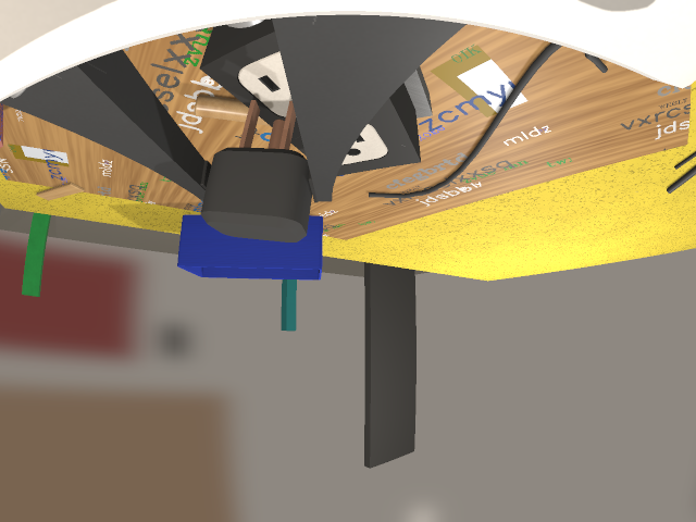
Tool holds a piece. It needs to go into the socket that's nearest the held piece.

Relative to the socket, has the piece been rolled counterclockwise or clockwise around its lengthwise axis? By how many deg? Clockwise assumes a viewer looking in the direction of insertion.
Clockwise, 23.1°
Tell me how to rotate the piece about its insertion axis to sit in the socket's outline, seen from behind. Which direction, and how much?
Counterclockwise, 23.1 degrees
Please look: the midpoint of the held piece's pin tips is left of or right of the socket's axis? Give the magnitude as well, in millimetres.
Left, 4.7 mm
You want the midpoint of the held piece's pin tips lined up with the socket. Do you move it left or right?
Right
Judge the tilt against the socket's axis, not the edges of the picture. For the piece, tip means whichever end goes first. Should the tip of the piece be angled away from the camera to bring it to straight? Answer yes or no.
yes
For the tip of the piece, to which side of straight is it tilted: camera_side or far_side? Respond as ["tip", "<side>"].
["tip", "camera_side"]
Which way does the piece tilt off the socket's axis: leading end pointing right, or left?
Right
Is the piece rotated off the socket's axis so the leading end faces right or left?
Right
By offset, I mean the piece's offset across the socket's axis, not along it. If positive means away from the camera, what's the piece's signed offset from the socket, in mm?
+9.9 mm
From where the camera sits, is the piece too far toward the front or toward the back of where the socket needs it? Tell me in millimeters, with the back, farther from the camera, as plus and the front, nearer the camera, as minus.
+9.9 mm
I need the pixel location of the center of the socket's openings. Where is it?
[294, 86]
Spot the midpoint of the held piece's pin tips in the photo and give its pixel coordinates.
[277, 113]
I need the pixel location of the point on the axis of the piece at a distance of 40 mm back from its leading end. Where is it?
[254, 226]
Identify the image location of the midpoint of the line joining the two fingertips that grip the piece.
[268, 192]
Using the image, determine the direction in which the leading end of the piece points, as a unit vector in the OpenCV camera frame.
[0.11, -0.98, 0.14]
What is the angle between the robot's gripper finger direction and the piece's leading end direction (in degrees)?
92.6°
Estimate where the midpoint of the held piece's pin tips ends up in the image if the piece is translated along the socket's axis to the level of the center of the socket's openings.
[278, 103]
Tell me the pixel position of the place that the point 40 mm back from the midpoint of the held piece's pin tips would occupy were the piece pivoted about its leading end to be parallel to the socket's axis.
[267, 225]
